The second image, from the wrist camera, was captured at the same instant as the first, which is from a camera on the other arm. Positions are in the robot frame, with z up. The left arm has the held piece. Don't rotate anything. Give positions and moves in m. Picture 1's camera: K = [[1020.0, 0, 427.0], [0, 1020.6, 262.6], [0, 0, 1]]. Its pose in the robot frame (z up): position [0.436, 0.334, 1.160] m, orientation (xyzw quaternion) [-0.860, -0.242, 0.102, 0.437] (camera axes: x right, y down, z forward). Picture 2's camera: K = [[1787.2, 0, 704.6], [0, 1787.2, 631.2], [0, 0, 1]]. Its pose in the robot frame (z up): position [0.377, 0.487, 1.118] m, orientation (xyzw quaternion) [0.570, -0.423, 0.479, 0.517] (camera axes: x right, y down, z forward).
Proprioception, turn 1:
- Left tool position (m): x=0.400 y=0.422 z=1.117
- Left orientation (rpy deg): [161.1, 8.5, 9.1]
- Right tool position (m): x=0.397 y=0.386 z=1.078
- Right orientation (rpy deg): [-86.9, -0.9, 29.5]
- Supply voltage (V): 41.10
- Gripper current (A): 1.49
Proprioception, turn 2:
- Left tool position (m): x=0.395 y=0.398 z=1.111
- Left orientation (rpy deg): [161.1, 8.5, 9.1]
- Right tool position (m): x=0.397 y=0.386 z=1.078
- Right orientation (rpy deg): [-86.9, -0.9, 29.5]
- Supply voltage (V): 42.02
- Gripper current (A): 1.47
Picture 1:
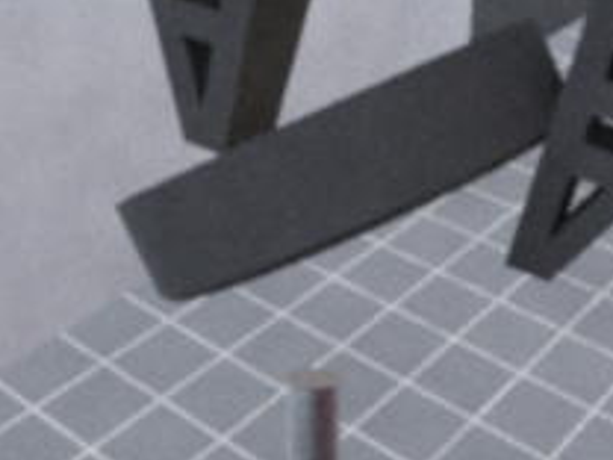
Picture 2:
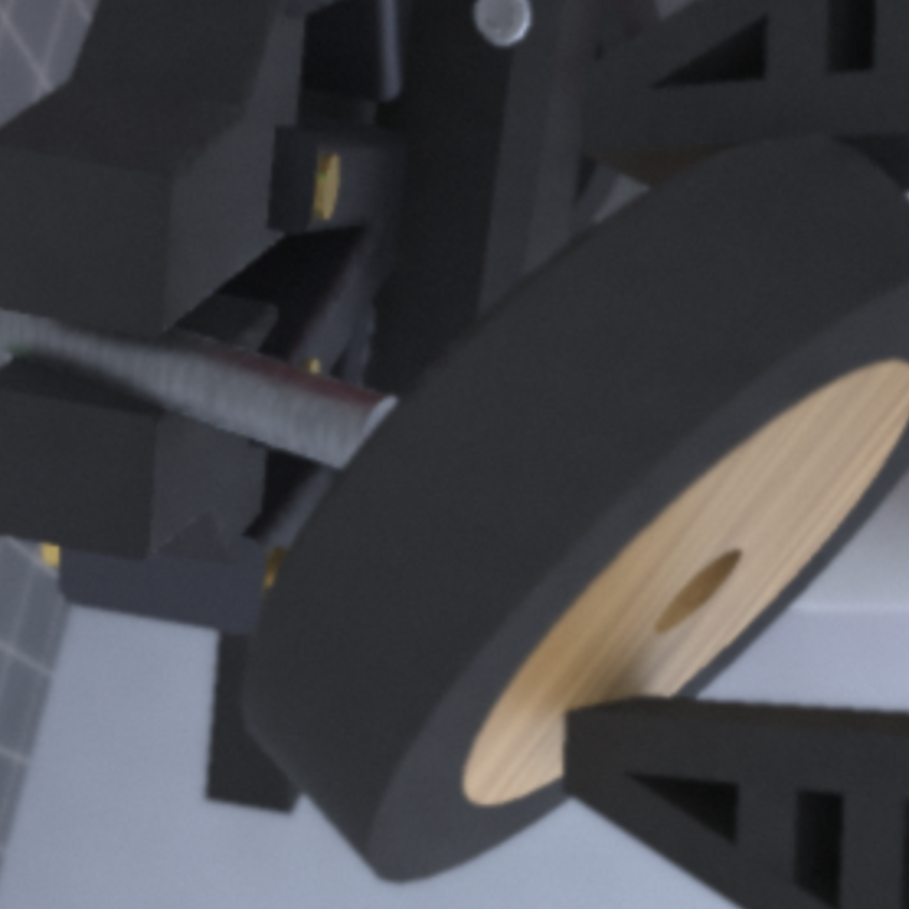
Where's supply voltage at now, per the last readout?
42.02 V
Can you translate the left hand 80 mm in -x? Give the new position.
x=0.315 y=0.398 z=1.111
